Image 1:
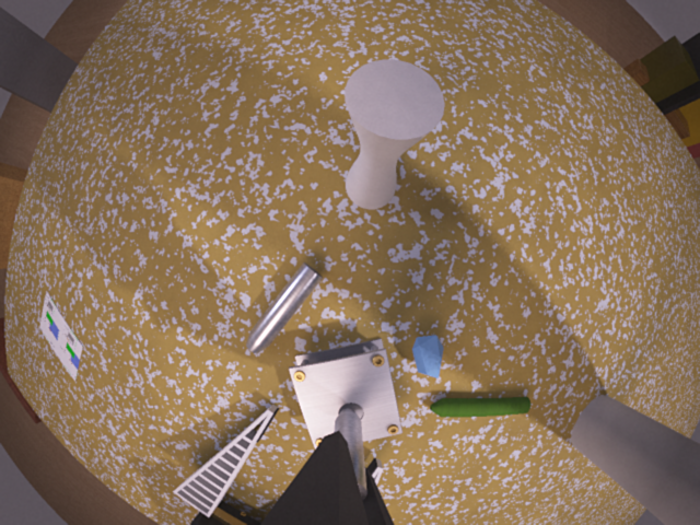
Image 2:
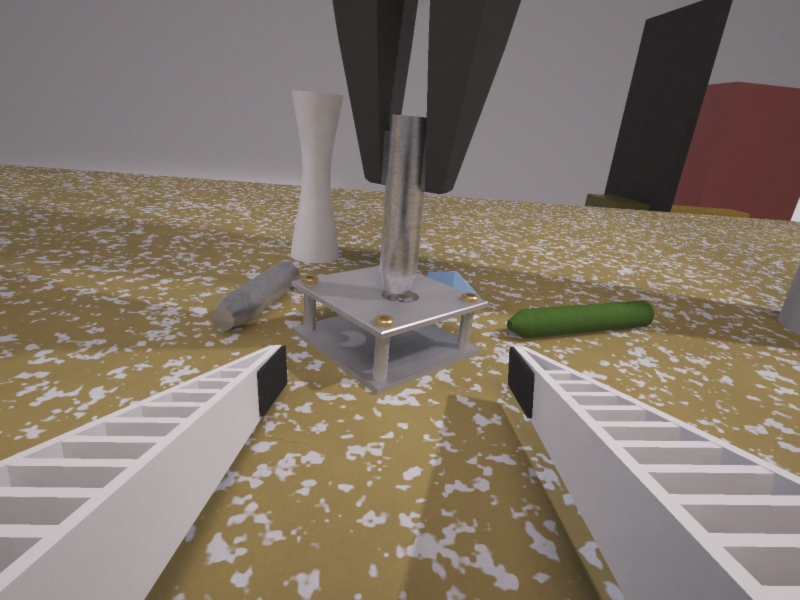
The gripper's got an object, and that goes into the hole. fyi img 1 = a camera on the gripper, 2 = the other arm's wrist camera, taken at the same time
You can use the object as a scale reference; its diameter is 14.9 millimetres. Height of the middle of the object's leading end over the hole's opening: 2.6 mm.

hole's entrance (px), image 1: (351, 413)
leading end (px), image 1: (348, 415)
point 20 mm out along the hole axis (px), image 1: (351, 431)
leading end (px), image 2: (396, 289)
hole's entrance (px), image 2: (400, 295)
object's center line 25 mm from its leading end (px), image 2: (401, 227)
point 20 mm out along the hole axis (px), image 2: (404, 247)
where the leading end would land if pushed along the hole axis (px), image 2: (396, 295)
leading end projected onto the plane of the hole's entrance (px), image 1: (348, 413)

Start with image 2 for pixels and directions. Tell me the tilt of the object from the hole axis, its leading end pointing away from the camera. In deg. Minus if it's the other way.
0

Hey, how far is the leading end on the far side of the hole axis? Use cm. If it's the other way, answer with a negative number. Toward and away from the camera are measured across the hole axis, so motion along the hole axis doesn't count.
-0.1

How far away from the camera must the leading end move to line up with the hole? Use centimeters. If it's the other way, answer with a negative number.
+0.1
